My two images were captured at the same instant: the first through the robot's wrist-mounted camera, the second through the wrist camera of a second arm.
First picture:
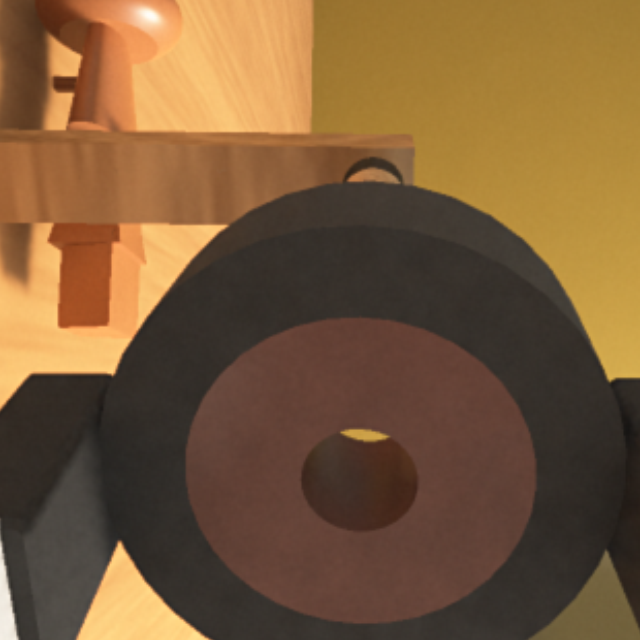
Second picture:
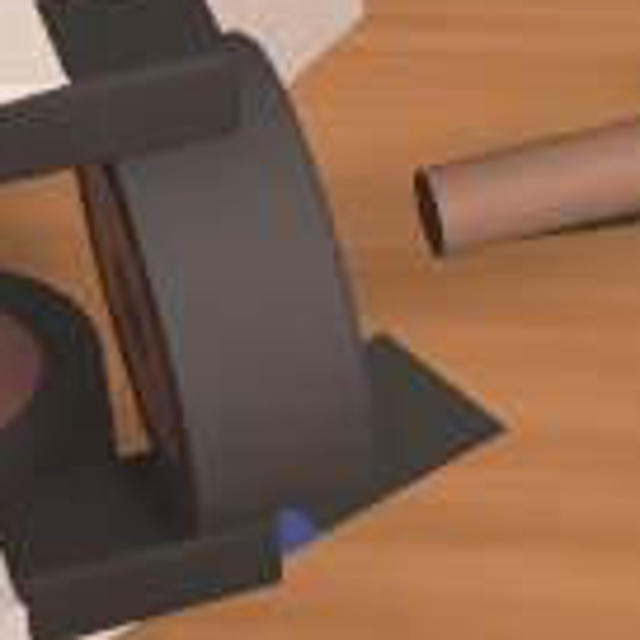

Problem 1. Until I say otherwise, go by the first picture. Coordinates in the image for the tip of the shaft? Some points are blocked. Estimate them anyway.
[370, 333]

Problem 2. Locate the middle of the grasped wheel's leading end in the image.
[368, 397]

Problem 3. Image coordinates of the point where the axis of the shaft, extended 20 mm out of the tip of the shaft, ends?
[368, 421]

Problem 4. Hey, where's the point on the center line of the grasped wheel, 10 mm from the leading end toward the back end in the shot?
[362, 449]

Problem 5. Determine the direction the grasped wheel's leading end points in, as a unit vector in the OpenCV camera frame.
[0.04, -0.38, 0.92]

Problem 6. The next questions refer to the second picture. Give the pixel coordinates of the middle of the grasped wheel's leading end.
[303, 256]

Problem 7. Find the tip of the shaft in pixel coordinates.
[428, 213]

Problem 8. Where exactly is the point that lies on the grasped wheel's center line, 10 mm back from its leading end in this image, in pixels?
[189, 287]

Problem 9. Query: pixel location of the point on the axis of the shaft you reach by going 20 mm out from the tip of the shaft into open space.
[204, 267]

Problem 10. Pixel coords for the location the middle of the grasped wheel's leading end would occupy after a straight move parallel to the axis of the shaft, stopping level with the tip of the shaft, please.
[435, 225]

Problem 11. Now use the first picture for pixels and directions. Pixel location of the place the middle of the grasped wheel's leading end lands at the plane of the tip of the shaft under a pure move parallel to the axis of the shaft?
[369, 348]

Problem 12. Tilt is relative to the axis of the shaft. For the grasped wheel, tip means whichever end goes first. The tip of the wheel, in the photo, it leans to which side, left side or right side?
right

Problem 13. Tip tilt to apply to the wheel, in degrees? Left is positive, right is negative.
+2°

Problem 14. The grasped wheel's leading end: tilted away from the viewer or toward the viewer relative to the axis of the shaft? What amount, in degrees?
0 deg

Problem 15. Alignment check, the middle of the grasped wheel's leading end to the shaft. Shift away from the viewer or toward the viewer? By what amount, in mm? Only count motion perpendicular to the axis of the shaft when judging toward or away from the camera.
1.7 mm toward

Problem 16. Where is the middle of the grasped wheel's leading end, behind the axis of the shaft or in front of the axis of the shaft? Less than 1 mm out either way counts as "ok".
Behind

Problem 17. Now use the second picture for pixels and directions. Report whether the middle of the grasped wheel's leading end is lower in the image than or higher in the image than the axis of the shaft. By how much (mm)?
1.1 mm lower

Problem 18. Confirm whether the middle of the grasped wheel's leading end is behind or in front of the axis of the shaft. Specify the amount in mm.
1.3 mm in front
